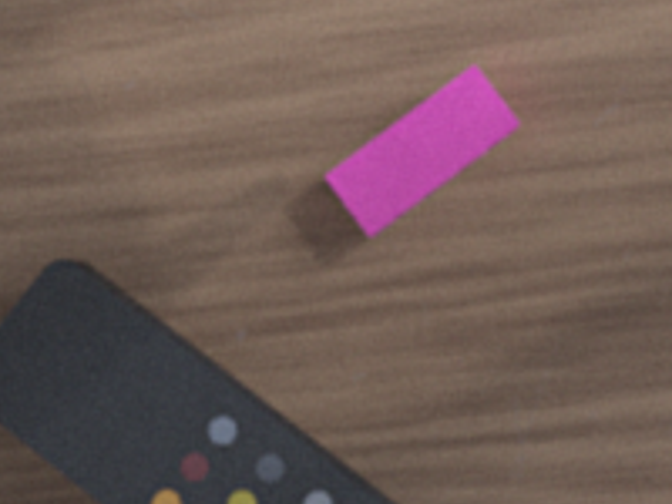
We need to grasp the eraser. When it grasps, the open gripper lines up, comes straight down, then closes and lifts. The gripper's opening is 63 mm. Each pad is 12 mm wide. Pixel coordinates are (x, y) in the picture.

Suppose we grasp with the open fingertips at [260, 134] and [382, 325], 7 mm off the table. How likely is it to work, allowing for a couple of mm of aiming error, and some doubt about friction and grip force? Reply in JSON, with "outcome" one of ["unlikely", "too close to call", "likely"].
{"outcome": "unlikely"}
